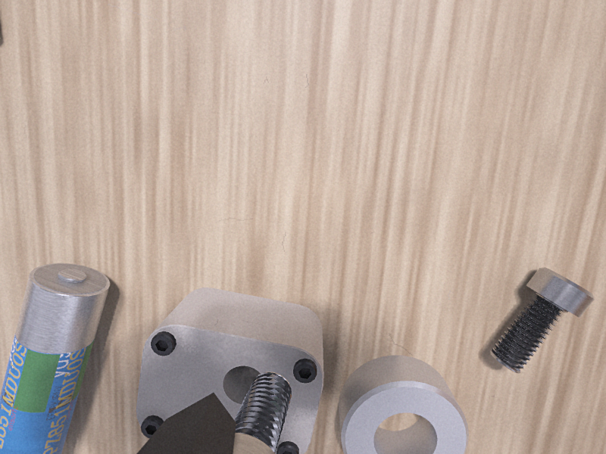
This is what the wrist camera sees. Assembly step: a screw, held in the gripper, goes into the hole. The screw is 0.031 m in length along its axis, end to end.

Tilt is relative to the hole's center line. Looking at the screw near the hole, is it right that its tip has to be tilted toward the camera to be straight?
No
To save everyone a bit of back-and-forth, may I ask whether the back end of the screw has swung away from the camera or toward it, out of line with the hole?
Away
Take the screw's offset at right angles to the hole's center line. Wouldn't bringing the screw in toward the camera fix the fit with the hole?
No
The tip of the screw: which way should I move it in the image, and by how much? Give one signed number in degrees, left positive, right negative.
6°
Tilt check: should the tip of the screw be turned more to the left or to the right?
left
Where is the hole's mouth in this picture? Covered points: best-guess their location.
[244, 385]
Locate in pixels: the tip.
[271, 389]
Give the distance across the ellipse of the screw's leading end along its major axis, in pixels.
41 px
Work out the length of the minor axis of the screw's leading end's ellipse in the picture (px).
35 px
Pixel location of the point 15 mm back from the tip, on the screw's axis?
[254, 436]
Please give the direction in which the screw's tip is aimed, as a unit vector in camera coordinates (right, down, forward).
[0.15, -0.19, 0.97]
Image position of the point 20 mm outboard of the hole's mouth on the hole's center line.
[225, 443]
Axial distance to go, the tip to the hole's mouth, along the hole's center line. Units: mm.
8.6 mm
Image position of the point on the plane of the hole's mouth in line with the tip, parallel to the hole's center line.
[275, 369]
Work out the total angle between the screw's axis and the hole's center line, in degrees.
7 deg
